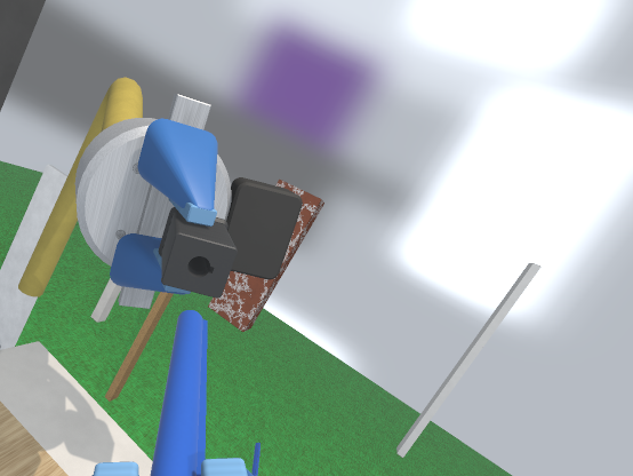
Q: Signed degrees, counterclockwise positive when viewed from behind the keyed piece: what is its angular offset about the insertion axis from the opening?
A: +13
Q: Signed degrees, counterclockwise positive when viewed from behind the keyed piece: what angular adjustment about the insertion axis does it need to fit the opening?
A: -13
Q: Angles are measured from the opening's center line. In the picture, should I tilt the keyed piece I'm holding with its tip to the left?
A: Yes
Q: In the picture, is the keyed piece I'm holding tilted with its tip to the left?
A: No
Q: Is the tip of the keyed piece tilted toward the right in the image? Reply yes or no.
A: yes
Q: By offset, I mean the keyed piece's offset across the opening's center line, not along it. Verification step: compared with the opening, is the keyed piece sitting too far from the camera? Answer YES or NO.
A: YES
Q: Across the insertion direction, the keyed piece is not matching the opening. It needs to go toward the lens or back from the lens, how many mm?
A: Toward the lens, 5.3 mm.
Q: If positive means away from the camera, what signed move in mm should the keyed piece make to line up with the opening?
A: -5.3 mm
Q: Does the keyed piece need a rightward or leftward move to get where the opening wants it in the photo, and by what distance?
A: Rightward, 5.4 mm
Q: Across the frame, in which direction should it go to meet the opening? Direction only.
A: right
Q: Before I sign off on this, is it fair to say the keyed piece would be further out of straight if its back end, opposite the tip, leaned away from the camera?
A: No
